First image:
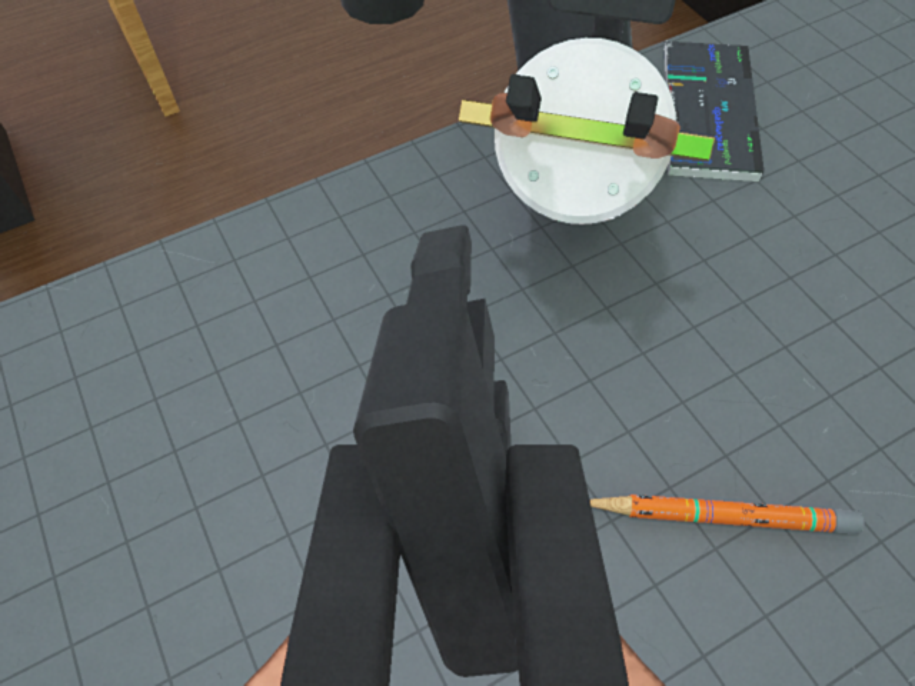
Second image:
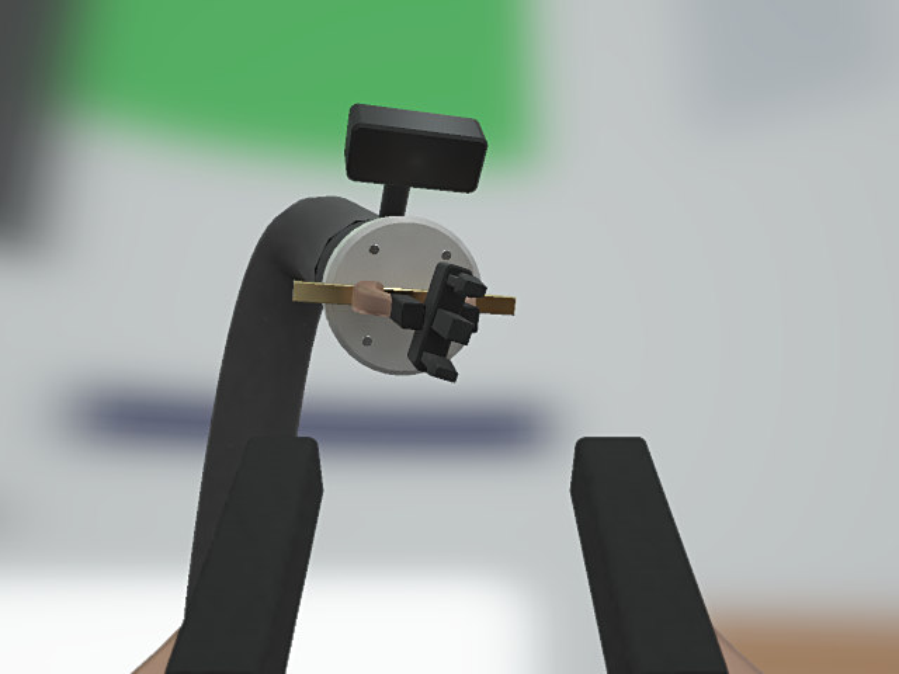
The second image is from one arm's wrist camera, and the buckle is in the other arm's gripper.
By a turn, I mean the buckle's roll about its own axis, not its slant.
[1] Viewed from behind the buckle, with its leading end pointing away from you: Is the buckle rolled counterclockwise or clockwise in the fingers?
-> counterclockwise
